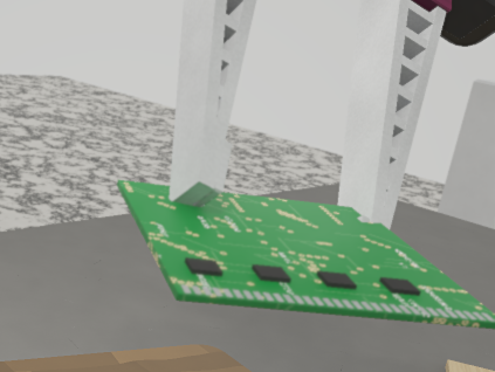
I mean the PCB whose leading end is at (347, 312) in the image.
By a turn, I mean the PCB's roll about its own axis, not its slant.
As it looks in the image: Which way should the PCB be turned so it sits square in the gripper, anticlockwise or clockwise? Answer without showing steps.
Clockwise

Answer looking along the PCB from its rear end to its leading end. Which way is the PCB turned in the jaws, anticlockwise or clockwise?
Clockwise

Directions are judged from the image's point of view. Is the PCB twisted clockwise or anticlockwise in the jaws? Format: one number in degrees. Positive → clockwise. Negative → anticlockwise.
-20

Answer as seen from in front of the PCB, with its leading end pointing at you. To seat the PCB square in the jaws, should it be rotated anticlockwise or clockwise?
Clockwise
